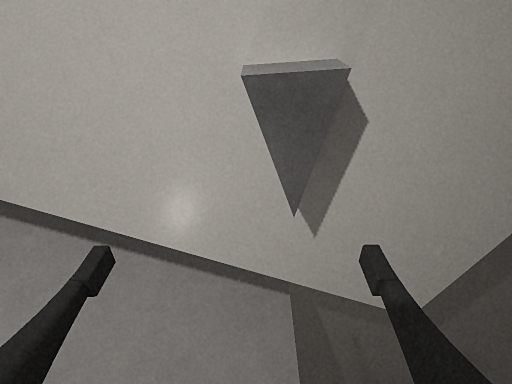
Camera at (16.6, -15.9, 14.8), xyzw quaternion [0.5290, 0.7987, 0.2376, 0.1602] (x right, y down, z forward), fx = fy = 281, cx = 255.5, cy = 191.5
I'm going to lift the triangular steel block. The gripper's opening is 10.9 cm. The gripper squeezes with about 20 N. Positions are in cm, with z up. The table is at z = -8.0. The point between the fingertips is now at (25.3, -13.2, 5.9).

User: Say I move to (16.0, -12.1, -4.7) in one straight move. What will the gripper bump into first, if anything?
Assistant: Nothing
